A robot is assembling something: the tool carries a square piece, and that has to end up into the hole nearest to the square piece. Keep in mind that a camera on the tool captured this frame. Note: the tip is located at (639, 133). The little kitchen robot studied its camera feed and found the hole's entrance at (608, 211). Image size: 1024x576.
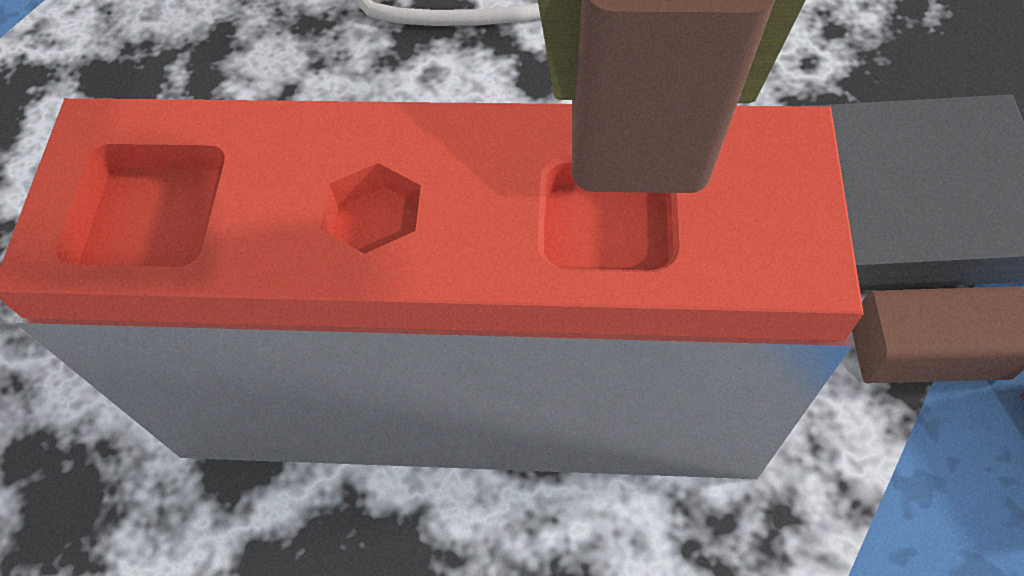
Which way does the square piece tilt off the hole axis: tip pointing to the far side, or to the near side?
far side
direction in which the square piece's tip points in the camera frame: [0.03, 0.39, 0.92]
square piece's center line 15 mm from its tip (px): (652, 68)
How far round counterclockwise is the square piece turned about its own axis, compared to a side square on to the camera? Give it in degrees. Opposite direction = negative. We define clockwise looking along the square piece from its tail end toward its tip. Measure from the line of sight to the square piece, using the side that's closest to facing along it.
10.9
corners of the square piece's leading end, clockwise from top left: (572, 76), (703, 78), (711, 193), (571, 191)
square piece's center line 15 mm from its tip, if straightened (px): (649, 59)
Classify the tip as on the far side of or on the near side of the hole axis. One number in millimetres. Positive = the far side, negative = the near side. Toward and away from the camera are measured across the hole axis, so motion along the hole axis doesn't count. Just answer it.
-3.9
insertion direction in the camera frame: [0.04, 0.48, 0.88]
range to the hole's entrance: 15.2 cm
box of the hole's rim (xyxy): [542, 158, 675, 268]
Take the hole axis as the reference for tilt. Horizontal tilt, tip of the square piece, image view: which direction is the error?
Left
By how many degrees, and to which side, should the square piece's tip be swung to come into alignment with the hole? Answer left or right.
1.8 degrees, right
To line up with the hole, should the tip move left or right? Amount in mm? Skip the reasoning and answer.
3.5 mm left
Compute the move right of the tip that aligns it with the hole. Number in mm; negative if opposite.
-3.5
